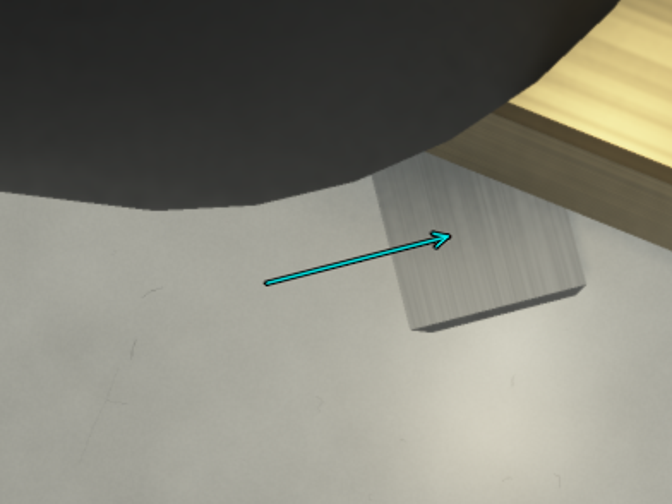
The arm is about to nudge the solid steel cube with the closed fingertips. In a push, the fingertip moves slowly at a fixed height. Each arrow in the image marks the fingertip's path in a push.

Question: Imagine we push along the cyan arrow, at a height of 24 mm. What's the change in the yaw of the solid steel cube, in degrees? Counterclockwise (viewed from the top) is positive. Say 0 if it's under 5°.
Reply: 0

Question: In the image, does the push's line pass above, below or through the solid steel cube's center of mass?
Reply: Through it

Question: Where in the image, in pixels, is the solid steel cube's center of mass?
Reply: [481, 232]

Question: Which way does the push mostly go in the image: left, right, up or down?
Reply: right

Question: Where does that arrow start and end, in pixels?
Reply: From [266, 283] to [447, 236]
